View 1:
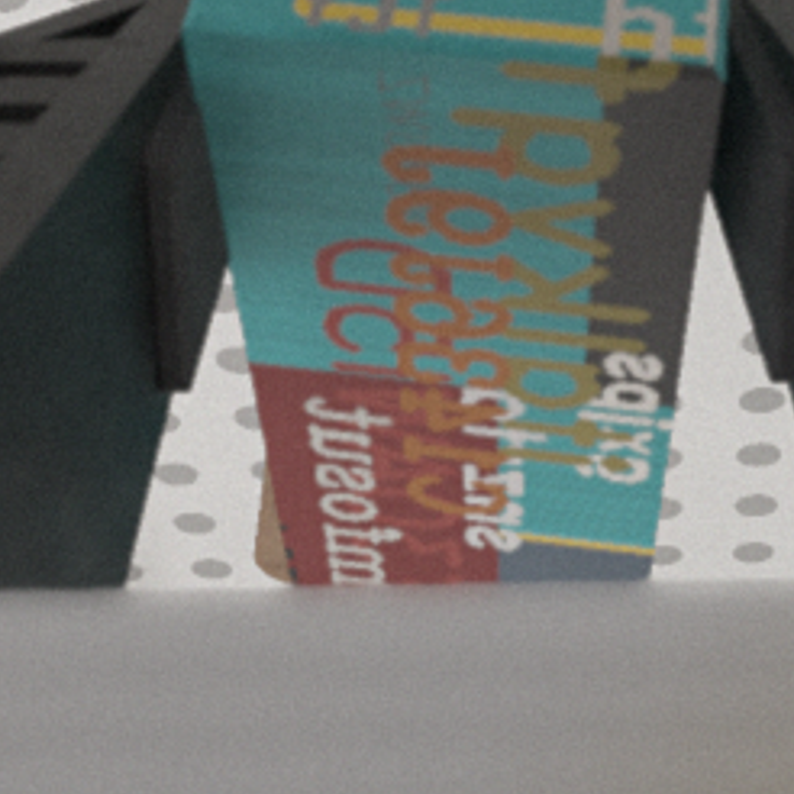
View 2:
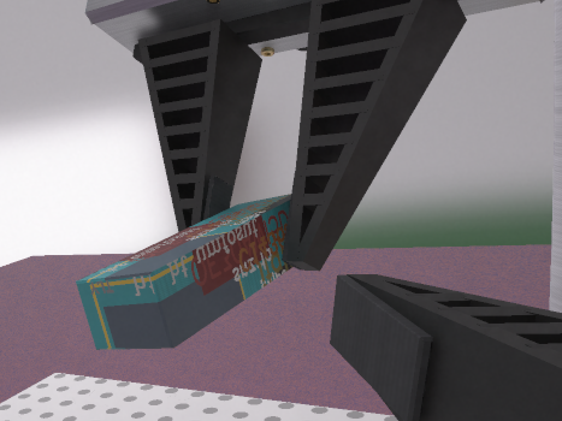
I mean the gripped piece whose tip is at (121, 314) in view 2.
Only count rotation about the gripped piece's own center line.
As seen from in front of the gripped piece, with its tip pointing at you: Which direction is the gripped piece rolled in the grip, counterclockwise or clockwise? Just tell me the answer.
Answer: Counterclockwise

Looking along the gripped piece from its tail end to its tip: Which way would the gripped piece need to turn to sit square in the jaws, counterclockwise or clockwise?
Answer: Counterclockwise

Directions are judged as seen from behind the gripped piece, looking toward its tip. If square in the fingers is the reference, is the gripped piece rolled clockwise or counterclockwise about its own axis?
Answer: Clockwise
